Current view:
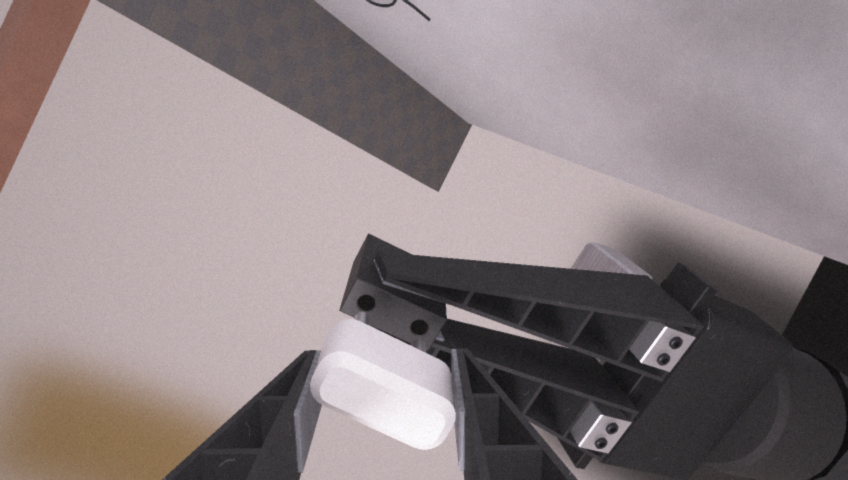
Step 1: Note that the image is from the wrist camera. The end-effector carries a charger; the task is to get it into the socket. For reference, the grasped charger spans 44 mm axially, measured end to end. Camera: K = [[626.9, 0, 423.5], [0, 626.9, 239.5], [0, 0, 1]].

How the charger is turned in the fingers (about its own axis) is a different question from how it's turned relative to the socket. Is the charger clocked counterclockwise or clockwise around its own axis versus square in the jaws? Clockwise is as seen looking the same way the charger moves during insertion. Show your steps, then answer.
Across its tip, its midline runs from (355, 314) to (424, 348)
Square in the fingers, that would run from (352, 332) to (429, 331)
So it's rolled about 28° clockwise
Final answer: clockwise
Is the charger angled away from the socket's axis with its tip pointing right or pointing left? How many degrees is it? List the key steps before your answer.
Tip at (390, 331)
30 mm back along its center line: (385, 378)
If it were straight, that would be at (384, 387)
The difference has a component of 0.6 px right
At about 3.92 px/mm, that's 0.6 / 3.92 = 0.2 mm
Its tail end leans asin(0.2 / 30) = 0° that way
Final answer: 0°
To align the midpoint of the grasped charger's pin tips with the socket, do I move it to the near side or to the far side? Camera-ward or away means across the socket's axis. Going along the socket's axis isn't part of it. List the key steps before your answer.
Tip at (390, 331), socket at (393, 315)
Gap along the axis ≈ 12.5 mm
Pushed straight in, it lands at (392, 312)
Its miss has a component of 3.0 px to the near side
Scale that way ≈ 2.8 px/mm
Offset = 3.0 / 2.8 = 1.1 mm
Final answer: far side
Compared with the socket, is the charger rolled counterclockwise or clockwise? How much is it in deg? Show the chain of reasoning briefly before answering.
Across its tip, its midline runs from (355, 314) to (424, 348)
Matched to the socket, that would run from (355, 315) to (424, 347)
So it's rolled about 1° clockwise
Final answer: clockwise, 1°
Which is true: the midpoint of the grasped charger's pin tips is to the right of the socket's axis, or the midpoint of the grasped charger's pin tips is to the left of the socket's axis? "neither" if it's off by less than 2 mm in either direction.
neither
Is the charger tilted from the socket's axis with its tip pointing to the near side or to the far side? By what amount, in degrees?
far side, 5°
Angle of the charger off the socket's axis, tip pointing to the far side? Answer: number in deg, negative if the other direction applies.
5
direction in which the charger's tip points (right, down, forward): [-0.01, -0.26, 0.97]
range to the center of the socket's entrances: 20.3 cm
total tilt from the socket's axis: 5°
